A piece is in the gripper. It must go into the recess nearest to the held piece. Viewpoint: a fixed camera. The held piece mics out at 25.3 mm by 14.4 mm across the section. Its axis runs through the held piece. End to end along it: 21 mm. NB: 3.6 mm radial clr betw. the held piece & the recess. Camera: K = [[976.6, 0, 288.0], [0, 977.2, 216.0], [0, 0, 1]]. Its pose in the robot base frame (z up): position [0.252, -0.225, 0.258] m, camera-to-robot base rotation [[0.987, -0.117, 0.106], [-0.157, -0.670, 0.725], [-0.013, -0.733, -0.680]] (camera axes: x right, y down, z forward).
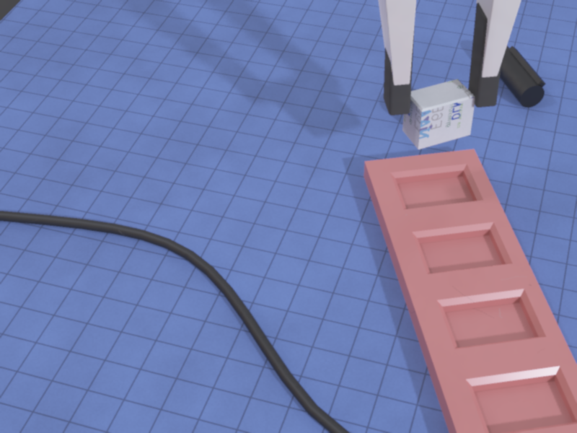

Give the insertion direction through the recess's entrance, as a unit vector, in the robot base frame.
[0.00, 0.00, -1.00]
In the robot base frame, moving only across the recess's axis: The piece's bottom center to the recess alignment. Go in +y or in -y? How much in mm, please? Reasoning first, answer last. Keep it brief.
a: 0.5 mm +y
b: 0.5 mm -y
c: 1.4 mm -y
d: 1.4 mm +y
Move right ≈ 2.6 mm, along [0.94, -0.33, 0.00]
Move away from the camera ≈ -0.6 mm, along [0.33, 0.94, 0.00]
y: 2.6 × -0.33 + -0.6 × 0.94 = -1.4 mm
=> c
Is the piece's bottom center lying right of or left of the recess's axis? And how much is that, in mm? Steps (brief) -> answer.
Bottom at (436, 133), recess at (436, 186)
Gap along the axis ≈ 29.1 mm
Pushed straight in, it lands at (430, 184)
Its miss has a component of 5.9 px left
Scale that way ≈ 2.23 px/mm
Offset = 5.9 / 2.23 = 2.6 mm
=> 2.6 mm left
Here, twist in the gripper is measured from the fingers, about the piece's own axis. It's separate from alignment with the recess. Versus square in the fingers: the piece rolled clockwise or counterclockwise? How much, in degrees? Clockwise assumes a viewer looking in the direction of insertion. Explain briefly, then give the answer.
Across its bottom, its midline runs from (411, 140) to (460, 127)
Square in the fingers, that would run from (409, 136) to (462, 131)
So it's rolled about 16° counterclockwise
=> 16 deg counterclockwise
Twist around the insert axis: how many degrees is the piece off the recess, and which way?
14°, counterclockwise
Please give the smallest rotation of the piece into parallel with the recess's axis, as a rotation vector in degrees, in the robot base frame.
[0, 0, 0]
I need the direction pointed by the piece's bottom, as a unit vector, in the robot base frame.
[0.00, 0.00, -1.00]
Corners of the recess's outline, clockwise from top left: (395, 174), (463, 167), (477, 197), (407, 206)
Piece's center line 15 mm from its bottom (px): (439, 105)
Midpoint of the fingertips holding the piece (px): (439, 101)
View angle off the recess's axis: 49 deg
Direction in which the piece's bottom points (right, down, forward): [0.01, 0.73, 0.68]
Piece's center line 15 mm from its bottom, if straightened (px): (439, 105)
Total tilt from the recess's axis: 0 deg
